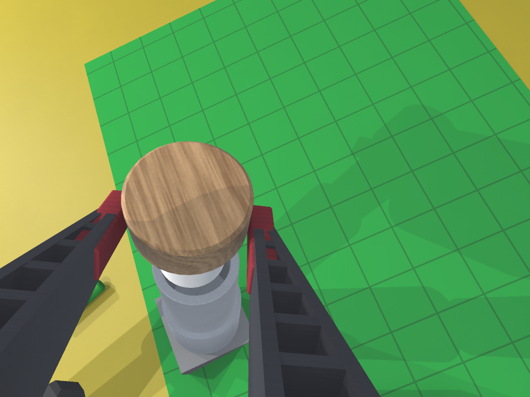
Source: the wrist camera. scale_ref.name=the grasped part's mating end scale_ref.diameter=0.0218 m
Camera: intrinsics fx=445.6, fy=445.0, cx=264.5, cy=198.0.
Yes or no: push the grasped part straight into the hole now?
No. Tilt the grasped part's rear end 2.3° to the left, pivoting on its tip. Shift the grasped part 1 mm to the right and 1 mm further from the camera. Then slide it straight in.
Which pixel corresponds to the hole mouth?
[196, 261]
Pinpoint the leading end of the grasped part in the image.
[192, 255]
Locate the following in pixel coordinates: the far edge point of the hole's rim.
[191, 231]
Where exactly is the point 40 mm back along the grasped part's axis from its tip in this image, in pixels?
[188, 193]
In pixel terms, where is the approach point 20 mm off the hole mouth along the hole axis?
[192, 237]
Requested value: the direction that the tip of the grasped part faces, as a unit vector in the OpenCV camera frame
[-0.12, 0.47, 0.87]
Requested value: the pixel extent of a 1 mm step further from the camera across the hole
2.9
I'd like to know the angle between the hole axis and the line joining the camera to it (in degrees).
20.9°
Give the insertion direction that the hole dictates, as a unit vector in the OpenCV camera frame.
[-0.08, 0.48, 0.87]
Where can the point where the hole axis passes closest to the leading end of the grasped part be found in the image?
[194, 252]
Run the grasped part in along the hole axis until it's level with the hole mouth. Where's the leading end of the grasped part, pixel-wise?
[193, 264]
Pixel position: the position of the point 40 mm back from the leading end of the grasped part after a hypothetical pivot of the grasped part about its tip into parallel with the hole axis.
[181, 192]
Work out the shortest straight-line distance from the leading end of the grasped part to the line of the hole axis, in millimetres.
1 mm
